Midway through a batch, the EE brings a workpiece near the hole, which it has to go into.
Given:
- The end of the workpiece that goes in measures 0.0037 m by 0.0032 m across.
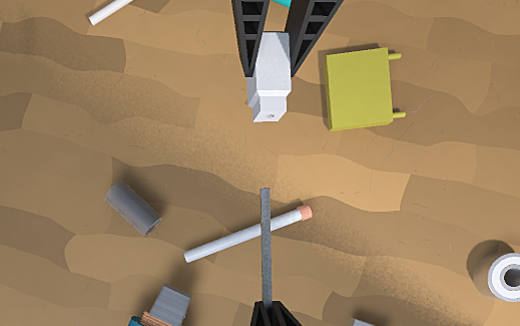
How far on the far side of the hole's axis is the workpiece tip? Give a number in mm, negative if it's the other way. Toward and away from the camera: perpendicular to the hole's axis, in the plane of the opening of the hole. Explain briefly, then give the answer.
Tip at (264, 188), hole at (269, 116)
Gap along the axis ≈ 29.2 mm
Pushed straight in, it lands at (261, 107)
Its miss has a component of 10.0 px nearer to the camera
Scale that way ≈ 1.03 px/mm
Offset = 10.0 / 1.03 = 9.7 mm
Answer: -9.7
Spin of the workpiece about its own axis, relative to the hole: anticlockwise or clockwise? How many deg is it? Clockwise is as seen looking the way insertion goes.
Can't tell exactly from this view: probably between 27° clockwise and 18° anticlockwise. A closer look or another angle would help.
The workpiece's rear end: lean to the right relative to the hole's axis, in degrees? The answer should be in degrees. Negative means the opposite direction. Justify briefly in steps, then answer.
Tip at (264, 188)
30 mm back along its center line: (266, 271)
If it were straight, that would be at (268, 271)
The difference has a component of 2.1 px to the left
At about 2.85 px/mm, that's 2.1 / 2.85 = 0.7 mm
Its rear end leans asin(0.7 / 30) = 1° that way, so its tip points to the right
Answer: -1
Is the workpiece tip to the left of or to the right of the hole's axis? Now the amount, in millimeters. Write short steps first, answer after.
Tip at (264, 188), hole at (269, 116)
Gap along the axis ≈ 29.2 mm
Pushed straight in, it lands at (261, 107)
Its miss has a component of 7.7 px to the left
Scale that way ≈ 2.77 px/mm
Offset = 7.7 / 2.77 = 2.8 mm
Answer: left, 2.8 mm
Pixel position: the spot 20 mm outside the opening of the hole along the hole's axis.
(271, 168)
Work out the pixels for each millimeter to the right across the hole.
2.7
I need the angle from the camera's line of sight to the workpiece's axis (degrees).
80°
